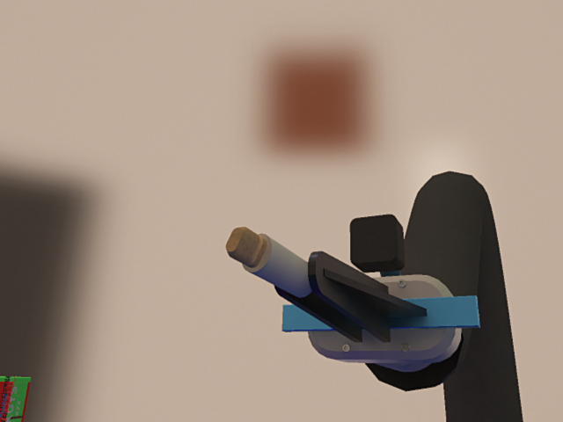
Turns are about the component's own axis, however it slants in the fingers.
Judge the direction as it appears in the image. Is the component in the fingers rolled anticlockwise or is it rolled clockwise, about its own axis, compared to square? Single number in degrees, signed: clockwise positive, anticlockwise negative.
24
